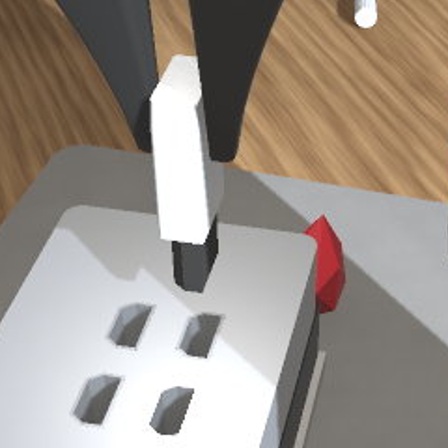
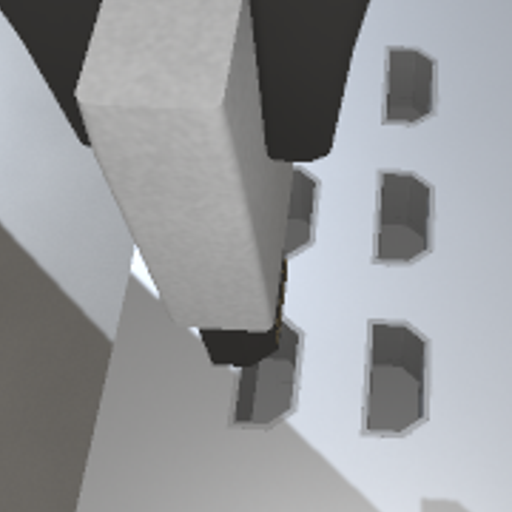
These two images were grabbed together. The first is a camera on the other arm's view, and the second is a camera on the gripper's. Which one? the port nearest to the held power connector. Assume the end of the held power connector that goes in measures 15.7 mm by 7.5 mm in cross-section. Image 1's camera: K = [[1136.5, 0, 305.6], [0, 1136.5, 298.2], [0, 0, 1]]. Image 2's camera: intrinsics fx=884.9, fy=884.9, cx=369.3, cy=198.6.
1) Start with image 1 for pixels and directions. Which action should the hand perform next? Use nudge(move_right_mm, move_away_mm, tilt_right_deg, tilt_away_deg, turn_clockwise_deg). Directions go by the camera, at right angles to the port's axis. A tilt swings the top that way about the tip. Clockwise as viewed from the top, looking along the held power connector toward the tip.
nudge(0.0, 0.0, 0, 0, 0)
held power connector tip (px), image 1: (195, 270)
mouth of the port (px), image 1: (199, 334)
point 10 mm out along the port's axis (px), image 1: (197, 305)
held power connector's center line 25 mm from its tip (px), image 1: (190, 187)
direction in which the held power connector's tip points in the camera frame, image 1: [-0.02, 0.75, 0.66]
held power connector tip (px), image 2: (252, 307)
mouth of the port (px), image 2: (268, 369)
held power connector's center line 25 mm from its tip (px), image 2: (225, 201)
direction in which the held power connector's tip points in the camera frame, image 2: [0.00, 0.52, 0.85]
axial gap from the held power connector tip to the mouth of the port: 21.3 mm
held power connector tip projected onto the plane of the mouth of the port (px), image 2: (268, 369)
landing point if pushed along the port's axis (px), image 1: (199, 334)
